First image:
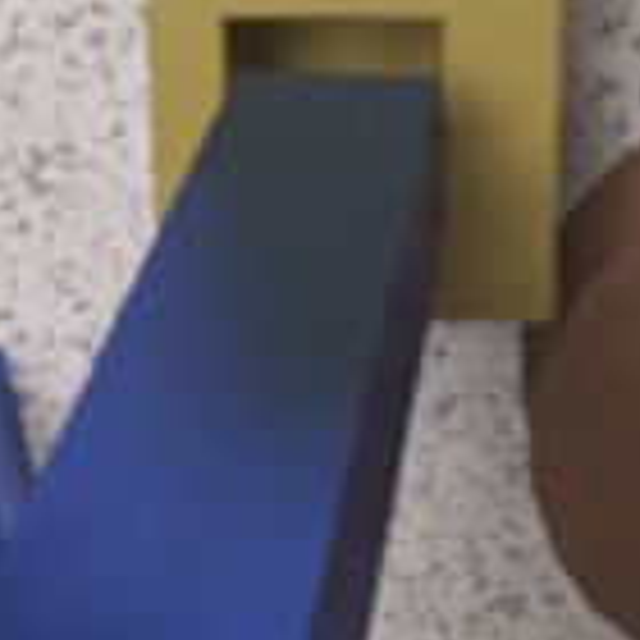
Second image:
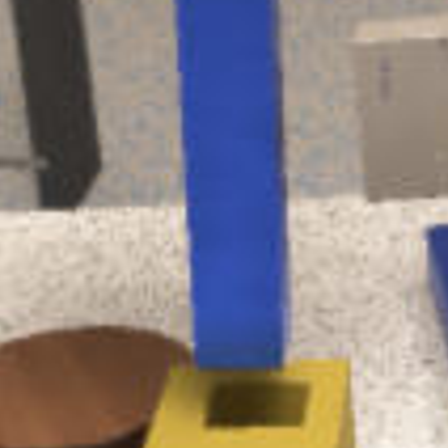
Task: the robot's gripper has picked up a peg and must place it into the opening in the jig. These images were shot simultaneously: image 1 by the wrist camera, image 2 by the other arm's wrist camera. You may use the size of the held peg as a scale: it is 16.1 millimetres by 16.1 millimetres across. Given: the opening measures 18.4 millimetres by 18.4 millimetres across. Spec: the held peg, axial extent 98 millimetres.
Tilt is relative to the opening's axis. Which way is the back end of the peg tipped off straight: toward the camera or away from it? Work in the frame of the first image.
The back end is tipped away from the camera.
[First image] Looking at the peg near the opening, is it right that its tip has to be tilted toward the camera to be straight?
No
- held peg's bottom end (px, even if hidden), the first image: (341, 163)
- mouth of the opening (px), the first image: (334, 124)
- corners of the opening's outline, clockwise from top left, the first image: (223, 19), (443, 20), (442, 227), (229, 225)
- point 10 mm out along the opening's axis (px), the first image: (324, 162)
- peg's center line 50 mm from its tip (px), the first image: (235, 491)
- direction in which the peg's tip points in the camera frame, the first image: [0.08, -0.43, 0.90]
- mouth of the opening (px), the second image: (257, 403)
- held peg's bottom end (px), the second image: (244, 355)
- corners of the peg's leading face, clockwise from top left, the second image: (211, 341), (286, 341), (278, 370), (201, 369)
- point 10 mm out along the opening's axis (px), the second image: (252, 354)
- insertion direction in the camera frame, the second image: [0.10, 0.93, 0.35]
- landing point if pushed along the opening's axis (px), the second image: (250, 403)
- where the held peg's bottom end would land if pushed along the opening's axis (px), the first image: (350, 125)
